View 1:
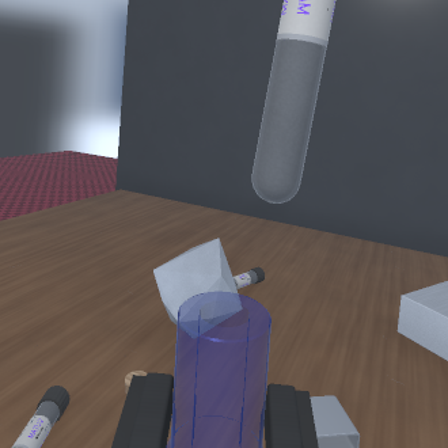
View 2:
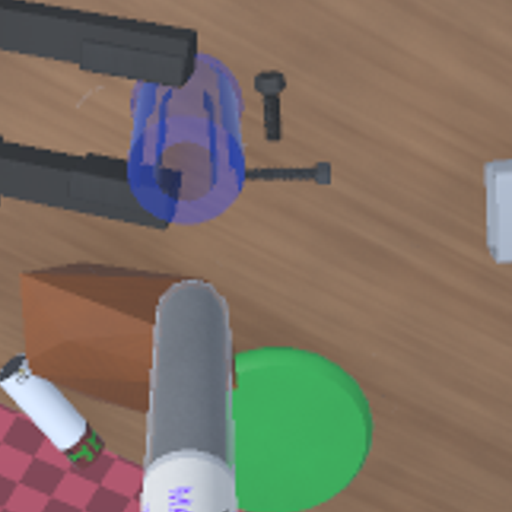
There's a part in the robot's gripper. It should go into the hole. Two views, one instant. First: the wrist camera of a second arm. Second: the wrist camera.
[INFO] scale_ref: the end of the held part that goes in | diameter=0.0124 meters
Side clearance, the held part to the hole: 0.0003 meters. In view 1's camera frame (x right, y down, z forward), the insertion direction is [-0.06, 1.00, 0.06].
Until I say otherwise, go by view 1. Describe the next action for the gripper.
Swing the part's rear end 6° left, pivoting on its tip. Shift the part 10.1 mm left and 2.9 mm to the near side. Then slide it straight in.
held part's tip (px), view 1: (271, 201)
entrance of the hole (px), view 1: (224, 313)
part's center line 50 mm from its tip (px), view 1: (308, 6)
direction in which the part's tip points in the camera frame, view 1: [-0.17, 0.98, 0.07]
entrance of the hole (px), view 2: (186, 171)
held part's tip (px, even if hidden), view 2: (192, 295)
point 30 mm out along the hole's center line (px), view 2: (185, 244)
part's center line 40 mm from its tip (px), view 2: (189, 481)
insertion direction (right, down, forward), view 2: [0.00, -0.29, 0.96]
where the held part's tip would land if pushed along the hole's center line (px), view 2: (192, 219)
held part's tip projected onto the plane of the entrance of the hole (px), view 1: (264, 311)
